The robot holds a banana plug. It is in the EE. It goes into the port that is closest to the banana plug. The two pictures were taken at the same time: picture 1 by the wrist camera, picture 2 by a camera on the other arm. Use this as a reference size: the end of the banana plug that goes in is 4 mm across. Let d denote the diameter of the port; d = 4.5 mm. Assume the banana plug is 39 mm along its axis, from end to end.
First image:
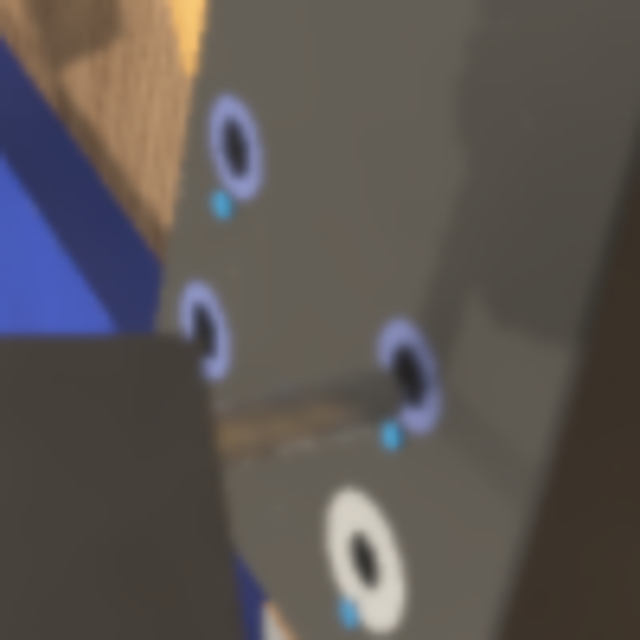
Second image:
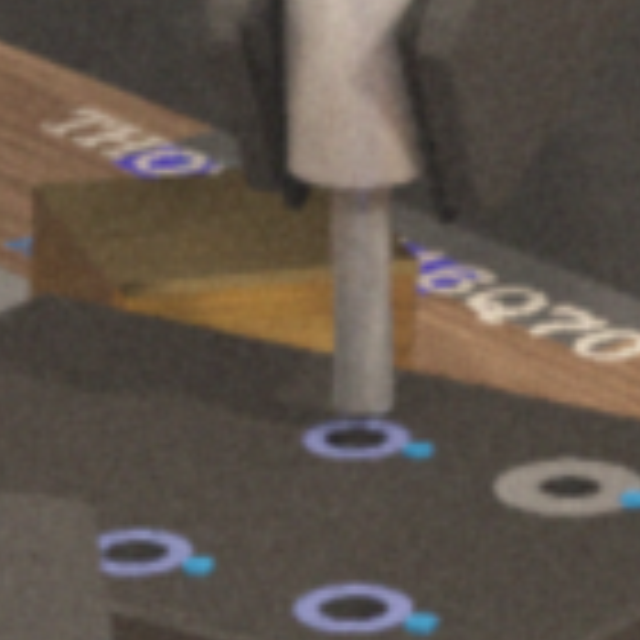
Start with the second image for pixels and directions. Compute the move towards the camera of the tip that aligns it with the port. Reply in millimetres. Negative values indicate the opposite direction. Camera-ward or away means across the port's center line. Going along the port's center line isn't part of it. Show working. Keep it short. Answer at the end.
The second image: tip at (363, 411), port at (356, 439)
The first image: tip at (395, 391), port at (409, 376)
Let g be the gap along the axis, d the offset away from the second image's camera, and s the offset to the right in the second image
s ≈ 0.5 mm
In the second image it looks 1.9 mm out along the axis: 0.94 g + 0.35 d = 1.9
In the first image it looks 1.1 mm out along the axis: 0.88 g - 0.46 d + 0.1 s = 1.1
Solving: g = 1.7 mm, d = 0.9 mm
So: +0.9
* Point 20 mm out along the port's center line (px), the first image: (126, 448)
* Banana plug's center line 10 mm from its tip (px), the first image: (253, 427)
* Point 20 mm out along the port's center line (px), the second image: (351, 159)
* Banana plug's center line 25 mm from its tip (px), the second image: (359, 63)
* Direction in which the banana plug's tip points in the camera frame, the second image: [0.06, 0.92, 0.39]
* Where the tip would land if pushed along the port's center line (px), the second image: (364, 434)
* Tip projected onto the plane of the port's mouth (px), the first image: (418, 385)
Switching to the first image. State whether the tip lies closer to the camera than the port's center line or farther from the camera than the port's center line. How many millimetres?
Closer, 0.8 mm
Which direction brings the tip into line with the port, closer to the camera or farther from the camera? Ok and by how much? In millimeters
Farther, 0.8 mm
